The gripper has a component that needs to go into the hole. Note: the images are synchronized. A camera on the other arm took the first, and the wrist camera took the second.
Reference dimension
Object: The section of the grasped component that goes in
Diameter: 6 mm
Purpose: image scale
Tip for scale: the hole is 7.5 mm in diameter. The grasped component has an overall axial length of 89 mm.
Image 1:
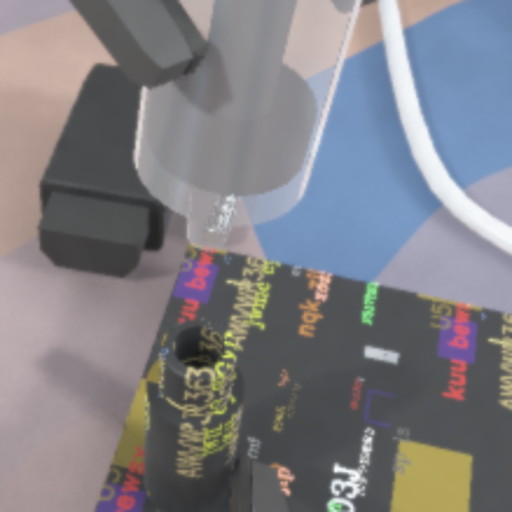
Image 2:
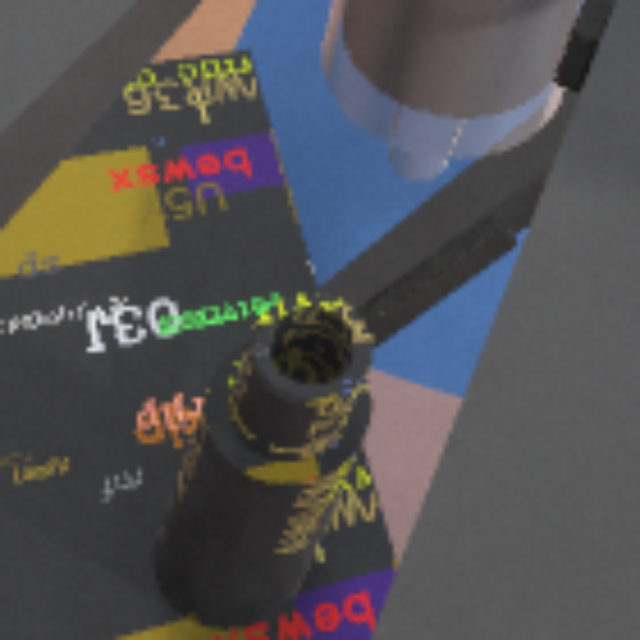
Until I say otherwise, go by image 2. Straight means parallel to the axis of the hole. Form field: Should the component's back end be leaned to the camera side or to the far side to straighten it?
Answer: The back end should be leaned 3° to the camera side.
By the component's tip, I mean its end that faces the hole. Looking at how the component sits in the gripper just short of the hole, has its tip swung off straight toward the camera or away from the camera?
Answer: Its tip has swung 3° toward the camera.
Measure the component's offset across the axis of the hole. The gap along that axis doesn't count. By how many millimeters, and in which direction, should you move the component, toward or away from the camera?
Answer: 2.0 mm toward the camera
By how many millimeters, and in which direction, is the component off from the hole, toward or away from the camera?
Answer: 2.0 mm away from the camera
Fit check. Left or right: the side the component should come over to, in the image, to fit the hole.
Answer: Left
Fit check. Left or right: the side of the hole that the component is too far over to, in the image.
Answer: Right
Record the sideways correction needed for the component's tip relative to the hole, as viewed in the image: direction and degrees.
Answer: Left, 4°
